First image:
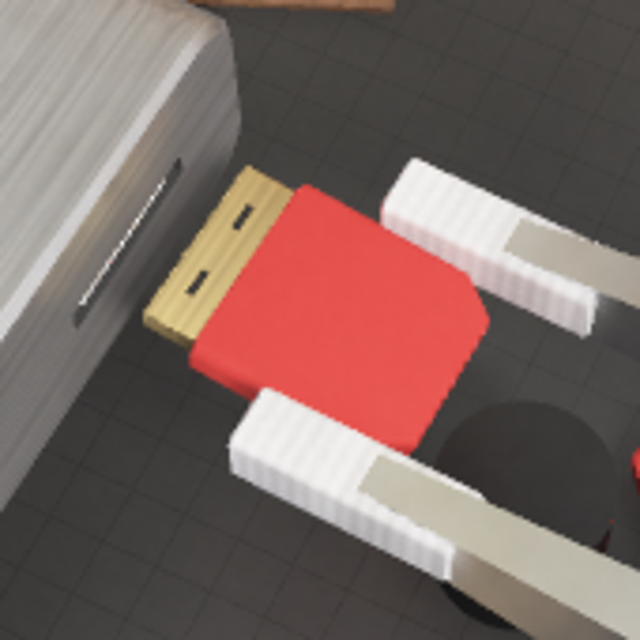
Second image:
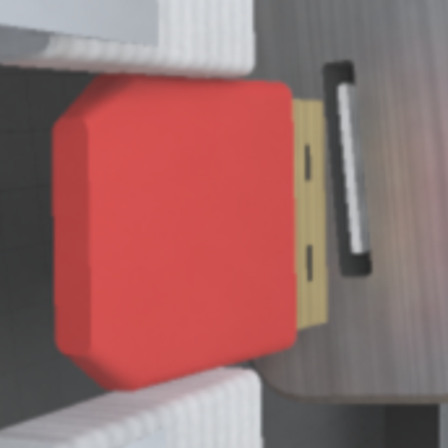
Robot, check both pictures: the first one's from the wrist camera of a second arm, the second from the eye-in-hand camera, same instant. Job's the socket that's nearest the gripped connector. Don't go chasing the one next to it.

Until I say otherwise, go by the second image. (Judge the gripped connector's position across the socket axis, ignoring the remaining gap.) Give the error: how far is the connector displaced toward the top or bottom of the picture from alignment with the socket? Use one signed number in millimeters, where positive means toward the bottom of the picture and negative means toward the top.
+5.1 mm
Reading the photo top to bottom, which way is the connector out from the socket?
Toward the bottom
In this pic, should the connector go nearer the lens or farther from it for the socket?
Nearer
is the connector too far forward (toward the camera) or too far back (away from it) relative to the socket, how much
too far back, 1.8 mm
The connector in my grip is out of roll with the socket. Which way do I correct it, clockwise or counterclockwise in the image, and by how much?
Counterclockwise, by 4°.
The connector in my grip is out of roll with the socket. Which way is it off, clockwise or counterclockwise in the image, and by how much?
Clockwise, by 4°.
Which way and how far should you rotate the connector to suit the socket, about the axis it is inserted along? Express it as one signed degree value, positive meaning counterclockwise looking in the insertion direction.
+4°
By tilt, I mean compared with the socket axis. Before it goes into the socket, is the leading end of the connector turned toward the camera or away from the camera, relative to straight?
toward
